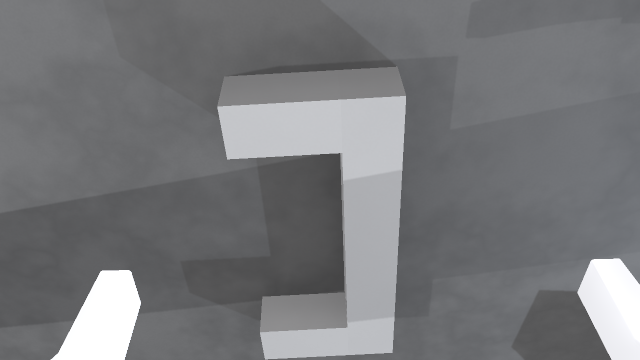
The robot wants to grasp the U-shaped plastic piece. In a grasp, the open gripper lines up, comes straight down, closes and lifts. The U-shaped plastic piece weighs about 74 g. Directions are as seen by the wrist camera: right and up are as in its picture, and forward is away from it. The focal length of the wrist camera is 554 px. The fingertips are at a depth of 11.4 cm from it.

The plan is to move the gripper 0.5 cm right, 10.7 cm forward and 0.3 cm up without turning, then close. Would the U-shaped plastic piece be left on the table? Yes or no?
No
